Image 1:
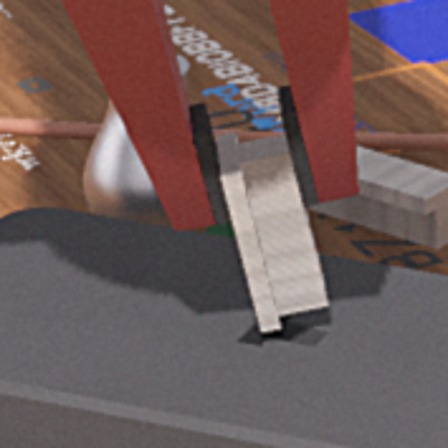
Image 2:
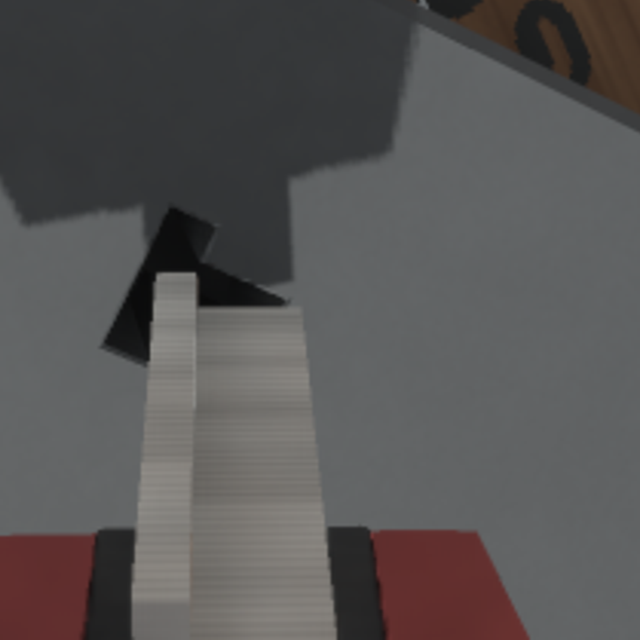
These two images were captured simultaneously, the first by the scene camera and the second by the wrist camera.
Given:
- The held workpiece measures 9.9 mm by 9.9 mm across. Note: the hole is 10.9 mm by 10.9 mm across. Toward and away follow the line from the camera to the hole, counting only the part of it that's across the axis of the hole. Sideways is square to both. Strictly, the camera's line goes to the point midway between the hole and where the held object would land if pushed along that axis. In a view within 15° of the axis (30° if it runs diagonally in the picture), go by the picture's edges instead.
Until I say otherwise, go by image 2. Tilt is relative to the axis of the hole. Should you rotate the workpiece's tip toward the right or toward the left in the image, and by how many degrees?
Toward the left, 15°

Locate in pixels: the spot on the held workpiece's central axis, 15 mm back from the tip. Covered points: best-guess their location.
(232, 488)

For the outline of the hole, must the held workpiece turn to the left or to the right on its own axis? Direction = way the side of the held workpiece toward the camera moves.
Right

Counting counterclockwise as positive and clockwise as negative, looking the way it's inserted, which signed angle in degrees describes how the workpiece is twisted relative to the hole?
29°

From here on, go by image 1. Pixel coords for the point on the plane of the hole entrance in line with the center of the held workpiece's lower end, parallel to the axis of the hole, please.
(293, 332)

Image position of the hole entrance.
(286, 331)

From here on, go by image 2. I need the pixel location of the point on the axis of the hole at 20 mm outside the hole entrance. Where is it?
(261, 422)

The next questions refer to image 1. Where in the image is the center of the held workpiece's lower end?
(292, 302)

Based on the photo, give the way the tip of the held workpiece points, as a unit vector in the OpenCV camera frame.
[0.14, 0.72, 0.67]

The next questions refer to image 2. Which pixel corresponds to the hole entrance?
(204, 305)

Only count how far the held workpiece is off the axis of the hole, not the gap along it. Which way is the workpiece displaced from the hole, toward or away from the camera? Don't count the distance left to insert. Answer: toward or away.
away

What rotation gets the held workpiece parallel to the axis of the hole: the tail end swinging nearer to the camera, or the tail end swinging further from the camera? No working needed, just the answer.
Nearer

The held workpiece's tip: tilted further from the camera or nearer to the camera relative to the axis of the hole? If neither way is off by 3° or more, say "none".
Nearer

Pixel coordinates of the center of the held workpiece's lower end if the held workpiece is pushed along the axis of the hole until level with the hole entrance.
(217, 311)

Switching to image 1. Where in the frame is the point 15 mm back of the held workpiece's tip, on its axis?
(272, 223)

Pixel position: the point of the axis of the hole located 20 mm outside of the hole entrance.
(282, 204)

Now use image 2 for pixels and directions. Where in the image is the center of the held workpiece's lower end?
(229, 335)

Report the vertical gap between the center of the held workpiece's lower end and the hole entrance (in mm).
4.8

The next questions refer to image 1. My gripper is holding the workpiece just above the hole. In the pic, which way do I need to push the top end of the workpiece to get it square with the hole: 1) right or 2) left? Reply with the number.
1

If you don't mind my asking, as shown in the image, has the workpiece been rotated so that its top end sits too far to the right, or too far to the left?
Its top end sits 9° too far to the left.
